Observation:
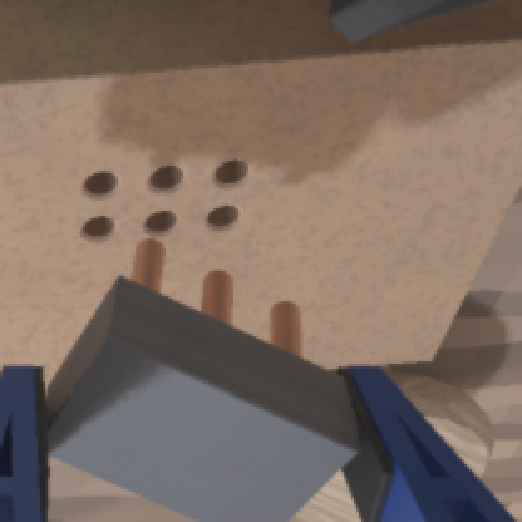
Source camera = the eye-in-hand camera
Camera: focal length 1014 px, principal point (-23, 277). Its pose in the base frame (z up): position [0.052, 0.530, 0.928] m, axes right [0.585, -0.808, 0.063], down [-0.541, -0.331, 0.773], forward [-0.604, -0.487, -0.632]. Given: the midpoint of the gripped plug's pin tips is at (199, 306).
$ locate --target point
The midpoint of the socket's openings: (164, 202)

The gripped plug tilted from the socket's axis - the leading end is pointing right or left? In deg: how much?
right, 11°
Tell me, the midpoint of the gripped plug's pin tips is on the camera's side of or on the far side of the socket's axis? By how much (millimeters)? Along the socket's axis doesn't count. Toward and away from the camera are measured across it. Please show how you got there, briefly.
Leading end at (199, 306), socket at (164, 202)
Gap along the axis ≈ 30.2 mm
Pushed straight in, it lands at (166, 175)
Its miss has a component of 25.9 px towards the camera
Scale that way ≈ 3.65 px/mm
Offset = 25.9 / 3.65 = 7.1 mm
Answer: camera's side, 7.1 mm
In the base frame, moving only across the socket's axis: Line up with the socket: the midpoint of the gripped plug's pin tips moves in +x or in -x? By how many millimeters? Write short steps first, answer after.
Move right ≈ -1.5 mm, along [0.80, -0.59, 0.00]
Move away from the camera ≈ 7.1 mm, along [-0.59, -0.80, 0.00]
x: -1.5 × 0.8 + 7.1 × -0.59 = -5.4 mm
Answer: -x, 5.4 mm
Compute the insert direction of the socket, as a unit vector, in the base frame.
[0.00, 0.00, -1.00]
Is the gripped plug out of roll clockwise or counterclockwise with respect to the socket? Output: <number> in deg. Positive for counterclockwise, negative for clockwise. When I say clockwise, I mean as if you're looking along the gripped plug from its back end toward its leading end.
-24
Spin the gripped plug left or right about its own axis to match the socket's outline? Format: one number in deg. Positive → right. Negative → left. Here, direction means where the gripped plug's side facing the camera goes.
-24
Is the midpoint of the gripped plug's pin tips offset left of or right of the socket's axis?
right
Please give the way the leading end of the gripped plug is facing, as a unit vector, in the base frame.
[-0.02, -0.35, -0.94]
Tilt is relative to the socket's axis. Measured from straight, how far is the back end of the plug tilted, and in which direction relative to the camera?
17°, toward the camera
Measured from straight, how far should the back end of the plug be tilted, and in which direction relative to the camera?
17°, away from the camera
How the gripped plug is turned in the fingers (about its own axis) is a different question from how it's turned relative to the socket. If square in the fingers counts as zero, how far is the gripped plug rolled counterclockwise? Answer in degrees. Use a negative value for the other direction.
-22
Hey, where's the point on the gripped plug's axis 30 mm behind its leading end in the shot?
(189, 439)
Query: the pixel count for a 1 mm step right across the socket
5.4
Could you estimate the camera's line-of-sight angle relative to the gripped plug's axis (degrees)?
38°
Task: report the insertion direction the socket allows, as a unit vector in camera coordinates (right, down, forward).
[-0.06, -0.77, 0.63]
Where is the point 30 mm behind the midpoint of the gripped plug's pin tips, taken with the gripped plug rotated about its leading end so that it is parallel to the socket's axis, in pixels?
(241, 471)
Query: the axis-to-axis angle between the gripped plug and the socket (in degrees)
21°
